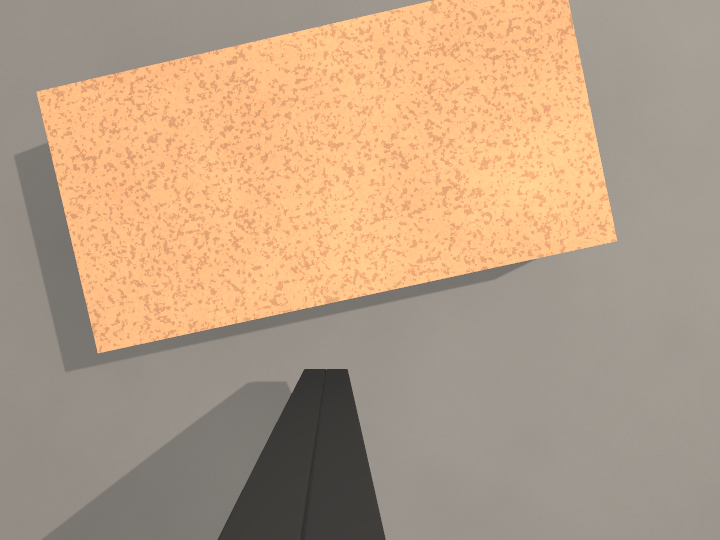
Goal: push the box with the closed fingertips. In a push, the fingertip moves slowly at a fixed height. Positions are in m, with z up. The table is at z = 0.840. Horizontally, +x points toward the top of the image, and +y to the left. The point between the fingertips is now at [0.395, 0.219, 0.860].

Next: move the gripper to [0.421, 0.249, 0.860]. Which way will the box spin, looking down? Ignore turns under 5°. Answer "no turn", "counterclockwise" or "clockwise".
clockwise
